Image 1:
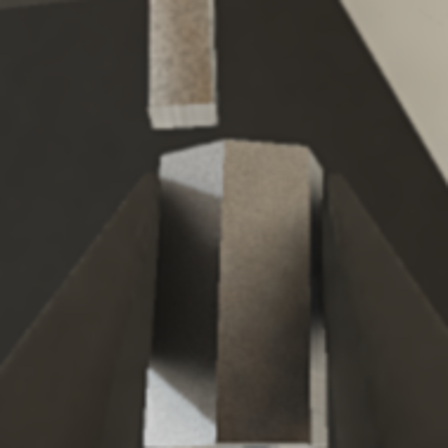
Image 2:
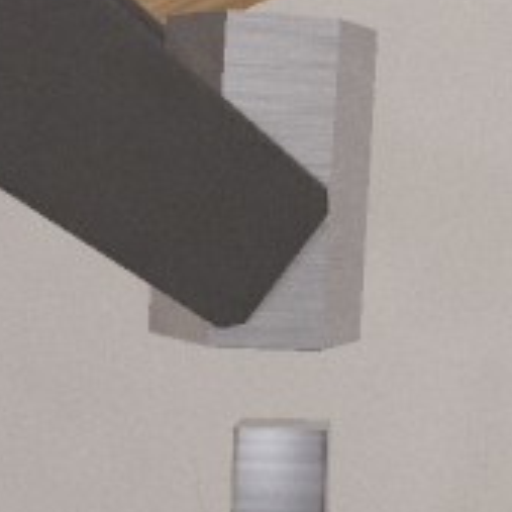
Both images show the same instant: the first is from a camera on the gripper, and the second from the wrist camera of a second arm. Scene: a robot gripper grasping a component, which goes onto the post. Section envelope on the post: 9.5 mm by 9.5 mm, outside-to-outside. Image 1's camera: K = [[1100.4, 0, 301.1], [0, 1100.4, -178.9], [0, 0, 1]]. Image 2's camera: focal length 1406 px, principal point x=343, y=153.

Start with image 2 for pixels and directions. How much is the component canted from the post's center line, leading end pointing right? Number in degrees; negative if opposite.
-2
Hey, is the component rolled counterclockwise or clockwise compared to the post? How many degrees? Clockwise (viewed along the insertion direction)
12° counterclockwise
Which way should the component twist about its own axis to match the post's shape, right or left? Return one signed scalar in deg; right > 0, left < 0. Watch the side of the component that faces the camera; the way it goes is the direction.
-12
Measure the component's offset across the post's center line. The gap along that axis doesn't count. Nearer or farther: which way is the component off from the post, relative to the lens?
Farther
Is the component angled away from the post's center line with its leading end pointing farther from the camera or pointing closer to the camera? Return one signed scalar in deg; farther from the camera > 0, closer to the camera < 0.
4
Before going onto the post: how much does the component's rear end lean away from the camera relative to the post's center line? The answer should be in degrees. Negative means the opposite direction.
-4
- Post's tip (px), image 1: x=183, y=116
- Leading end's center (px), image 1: x=243, y=161
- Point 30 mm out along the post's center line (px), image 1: x=186, y=340
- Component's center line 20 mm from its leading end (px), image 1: x=240, y=317
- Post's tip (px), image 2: x=283, y=423
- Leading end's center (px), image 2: x=254, y=337
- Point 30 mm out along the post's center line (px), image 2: x=291, y=134
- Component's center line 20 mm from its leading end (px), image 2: x=265, y=155
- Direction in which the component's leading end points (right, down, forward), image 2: [-0.06, 1.00, -0.01]
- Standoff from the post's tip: 8.3 mm
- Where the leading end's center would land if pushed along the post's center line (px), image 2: x=252, y=413
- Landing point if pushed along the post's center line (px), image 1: x=241, y=103
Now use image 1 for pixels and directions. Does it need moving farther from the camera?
Yes.
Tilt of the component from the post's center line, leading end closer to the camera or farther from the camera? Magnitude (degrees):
2° closer
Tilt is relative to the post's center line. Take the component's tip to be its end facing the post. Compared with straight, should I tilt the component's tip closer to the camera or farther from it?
Farther from the camera.
